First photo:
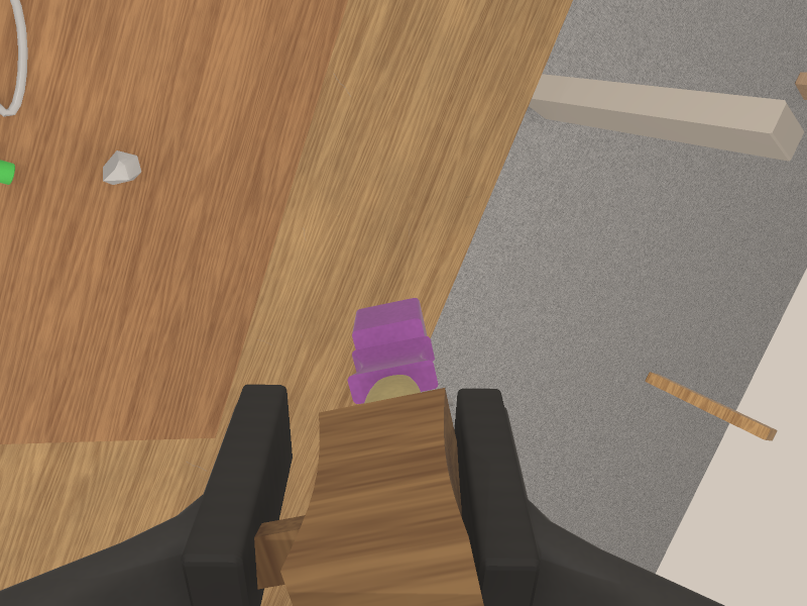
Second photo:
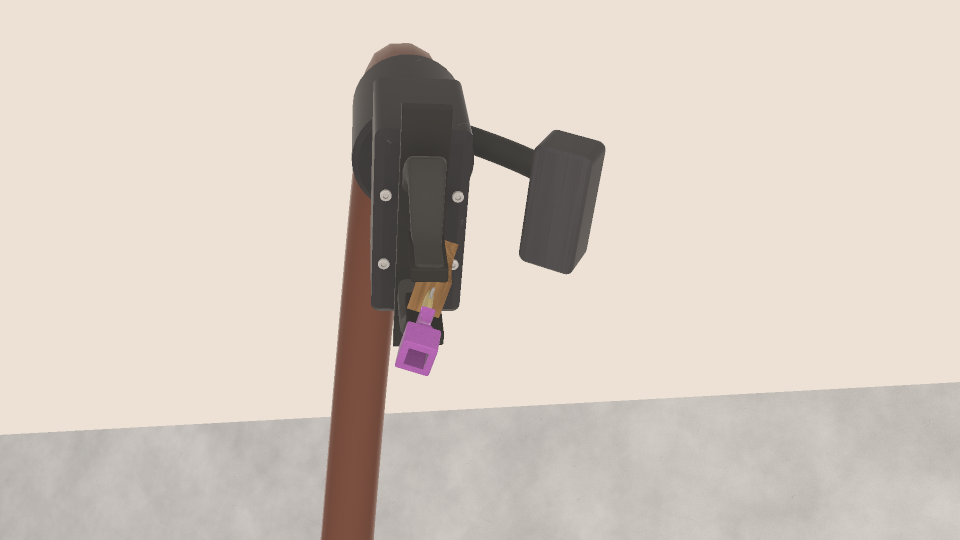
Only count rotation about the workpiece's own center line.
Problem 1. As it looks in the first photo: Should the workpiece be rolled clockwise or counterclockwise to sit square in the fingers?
Clockwise
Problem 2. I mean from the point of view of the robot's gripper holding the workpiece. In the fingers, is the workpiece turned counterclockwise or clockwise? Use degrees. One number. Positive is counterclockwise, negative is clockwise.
14
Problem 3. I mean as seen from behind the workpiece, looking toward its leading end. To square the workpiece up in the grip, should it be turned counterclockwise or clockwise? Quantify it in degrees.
Clockwise, 14°
